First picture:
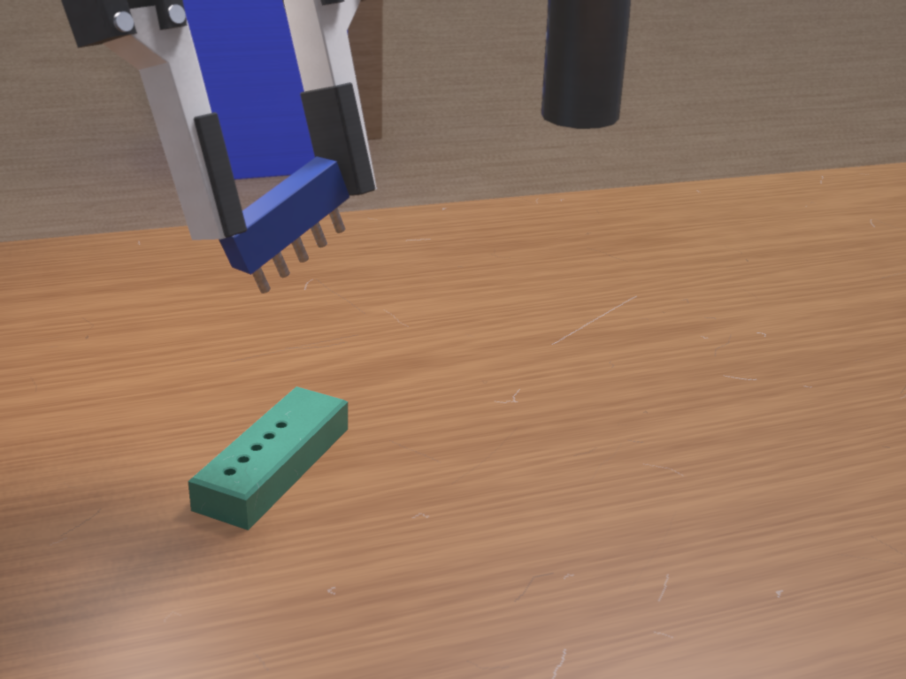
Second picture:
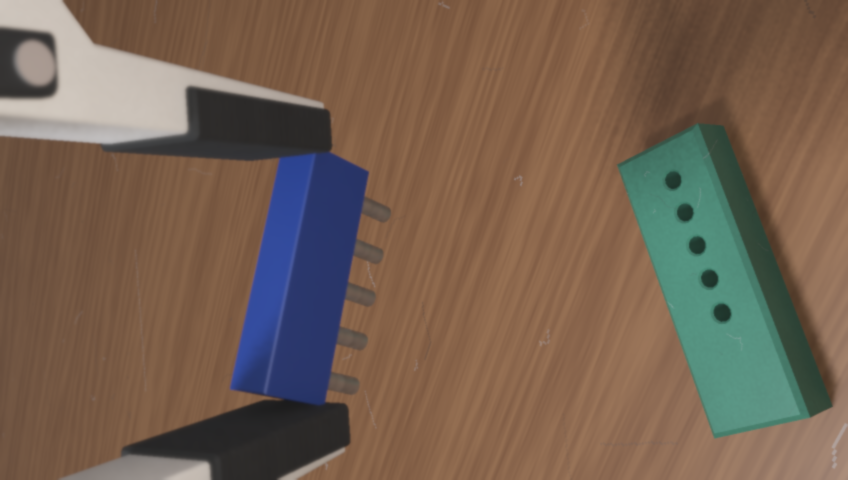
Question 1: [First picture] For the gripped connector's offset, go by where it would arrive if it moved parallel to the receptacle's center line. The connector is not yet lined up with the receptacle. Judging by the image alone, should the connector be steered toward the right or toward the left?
Toward the left
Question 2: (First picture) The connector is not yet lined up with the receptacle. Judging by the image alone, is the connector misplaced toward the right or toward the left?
Toward the right
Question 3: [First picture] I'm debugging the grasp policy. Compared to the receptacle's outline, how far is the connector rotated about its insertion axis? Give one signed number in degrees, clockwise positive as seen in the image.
19°
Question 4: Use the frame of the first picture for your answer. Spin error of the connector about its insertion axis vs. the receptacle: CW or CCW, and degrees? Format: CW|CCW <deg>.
CW 19
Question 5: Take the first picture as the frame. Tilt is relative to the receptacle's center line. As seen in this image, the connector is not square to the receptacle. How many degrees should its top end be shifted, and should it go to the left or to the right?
18 degrees, to the right
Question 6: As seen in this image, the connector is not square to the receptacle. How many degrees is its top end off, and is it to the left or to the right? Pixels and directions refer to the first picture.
18 degrees, to the left
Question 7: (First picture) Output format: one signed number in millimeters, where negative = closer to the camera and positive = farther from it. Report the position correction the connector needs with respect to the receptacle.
15.5
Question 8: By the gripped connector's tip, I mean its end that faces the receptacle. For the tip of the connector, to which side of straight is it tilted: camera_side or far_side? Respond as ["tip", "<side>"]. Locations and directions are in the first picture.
["tip", "far_side"]
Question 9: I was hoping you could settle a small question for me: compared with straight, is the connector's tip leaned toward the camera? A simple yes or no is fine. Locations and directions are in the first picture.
No
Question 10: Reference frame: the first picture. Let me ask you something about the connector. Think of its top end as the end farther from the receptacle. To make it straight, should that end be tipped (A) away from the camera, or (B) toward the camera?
A
